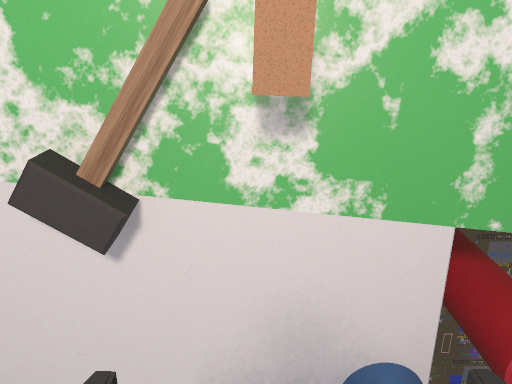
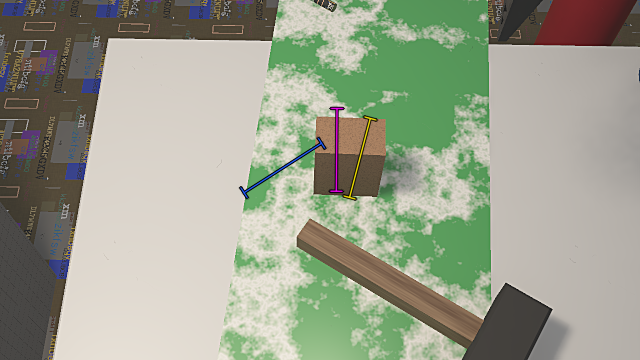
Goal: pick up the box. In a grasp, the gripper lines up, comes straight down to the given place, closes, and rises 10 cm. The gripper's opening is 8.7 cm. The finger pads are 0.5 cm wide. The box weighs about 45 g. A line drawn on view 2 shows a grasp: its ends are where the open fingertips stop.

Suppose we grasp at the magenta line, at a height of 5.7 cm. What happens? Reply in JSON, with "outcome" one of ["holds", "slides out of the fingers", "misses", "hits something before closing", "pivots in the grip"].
{"outcome": "holds"}
